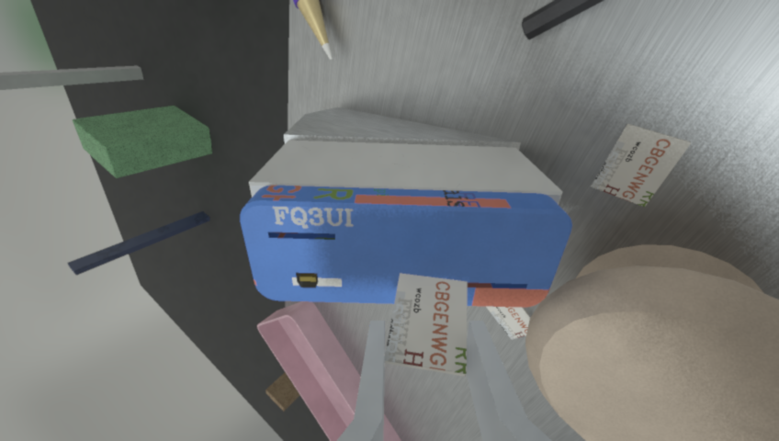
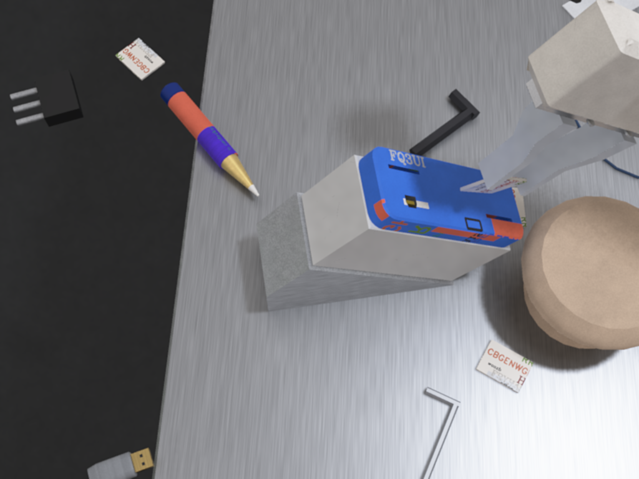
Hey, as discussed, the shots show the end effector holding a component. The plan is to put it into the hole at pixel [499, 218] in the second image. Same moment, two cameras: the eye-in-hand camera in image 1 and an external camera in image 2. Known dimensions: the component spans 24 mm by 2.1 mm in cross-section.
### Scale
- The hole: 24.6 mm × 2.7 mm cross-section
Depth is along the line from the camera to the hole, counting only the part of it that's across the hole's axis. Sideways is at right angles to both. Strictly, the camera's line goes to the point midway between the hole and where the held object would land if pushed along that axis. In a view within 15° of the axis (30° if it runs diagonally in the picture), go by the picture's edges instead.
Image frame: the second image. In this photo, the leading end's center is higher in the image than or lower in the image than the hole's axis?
higher

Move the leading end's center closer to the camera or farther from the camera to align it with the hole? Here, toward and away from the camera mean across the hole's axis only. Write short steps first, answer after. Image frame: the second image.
The second image: leading end at [475, 190], hole at [499, 218]
The first image: leading end at [432, 278], hole at [496, 285]
Let g be the gap along the axis, d the offset away from the second image's camera, and s the offset downward in the second image
s ≈ -22.1 mm
In the second image it looks -3.8 mm out along the axis: 0.83 g + 0.56 d + 0.01 s = -3.8
In the first image it looks -19.8 mm across the axis (right is positive): 1.0 d = -19.8
Solving: g = 9.0 mm, d = -19.8 mm
Final answer: farther

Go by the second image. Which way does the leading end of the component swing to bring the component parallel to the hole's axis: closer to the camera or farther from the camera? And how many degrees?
closer, 15°

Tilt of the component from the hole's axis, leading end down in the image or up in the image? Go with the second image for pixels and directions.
up

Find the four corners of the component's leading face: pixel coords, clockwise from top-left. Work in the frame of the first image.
[399, 272], [467, 281], [466, 284], [399, 276]

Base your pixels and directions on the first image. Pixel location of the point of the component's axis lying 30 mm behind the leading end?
[424, 361]

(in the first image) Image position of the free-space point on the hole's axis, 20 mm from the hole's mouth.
[512, 324]

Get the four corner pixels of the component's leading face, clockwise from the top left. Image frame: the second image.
[459, 187], [491, 190], [491, 193], [460, 191]

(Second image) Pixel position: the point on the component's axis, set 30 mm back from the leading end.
[508, 179]

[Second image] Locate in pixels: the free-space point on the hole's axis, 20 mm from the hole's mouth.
[523, 204]

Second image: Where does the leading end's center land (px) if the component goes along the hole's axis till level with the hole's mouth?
[465, 197]

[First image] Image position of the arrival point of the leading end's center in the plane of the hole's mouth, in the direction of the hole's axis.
[430, 262]
